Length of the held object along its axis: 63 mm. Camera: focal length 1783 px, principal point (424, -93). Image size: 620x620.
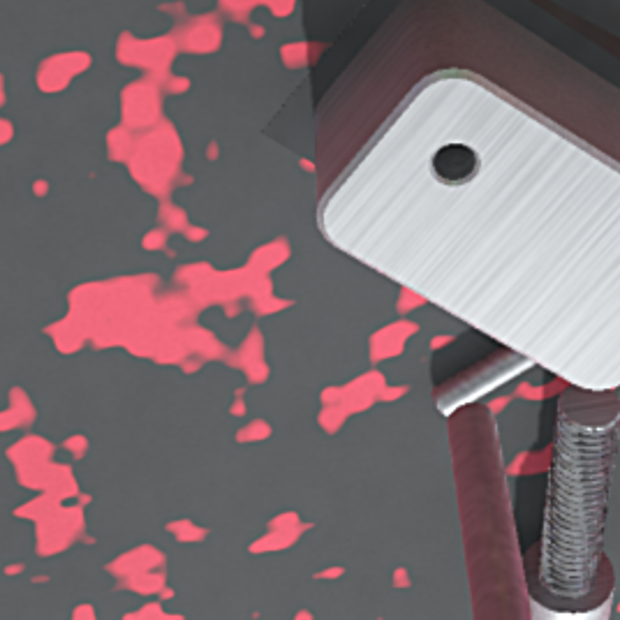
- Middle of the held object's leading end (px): (470, 420)
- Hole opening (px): (454, 164)
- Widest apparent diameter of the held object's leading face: 49 px
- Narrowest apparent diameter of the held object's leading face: 42 px
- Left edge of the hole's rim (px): (433, 167)
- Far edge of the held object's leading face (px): (473, 441)
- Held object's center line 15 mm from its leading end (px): (491, 549)
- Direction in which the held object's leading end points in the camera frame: [-0.07, -0.32, 0.95]
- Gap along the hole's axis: 38 mm
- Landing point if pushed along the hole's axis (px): (435, 152)
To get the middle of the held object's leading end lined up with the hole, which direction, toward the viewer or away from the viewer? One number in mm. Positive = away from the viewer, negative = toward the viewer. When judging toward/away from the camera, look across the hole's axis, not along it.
2
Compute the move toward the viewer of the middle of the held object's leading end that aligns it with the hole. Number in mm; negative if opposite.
-2
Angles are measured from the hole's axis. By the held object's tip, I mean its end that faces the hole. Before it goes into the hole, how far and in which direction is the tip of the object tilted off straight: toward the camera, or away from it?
6.0° away from the camera
